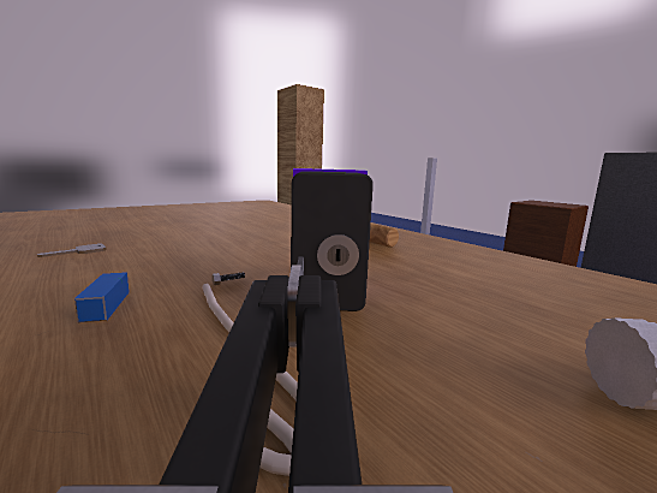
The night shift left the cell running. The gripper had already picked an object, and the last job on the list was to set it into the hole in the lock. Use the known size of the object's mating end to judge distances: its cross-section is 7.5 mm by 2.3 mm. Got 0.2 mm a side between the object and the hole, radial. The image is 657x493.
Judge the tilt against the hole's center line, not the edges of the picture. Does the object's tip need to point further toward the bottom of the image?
Yes
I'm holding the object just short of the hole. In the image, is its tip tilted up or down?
Up
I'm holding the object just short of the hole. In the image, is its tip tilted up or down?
Up
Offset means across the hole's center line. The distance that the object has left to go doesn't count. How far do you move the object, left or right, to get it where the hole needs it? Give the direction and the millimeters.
20.5 mm right
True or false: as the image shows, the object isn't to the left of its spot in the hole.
False
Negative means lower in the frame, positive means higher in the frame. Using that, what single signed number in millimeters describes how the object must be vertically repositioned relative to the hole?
-8.1 mm
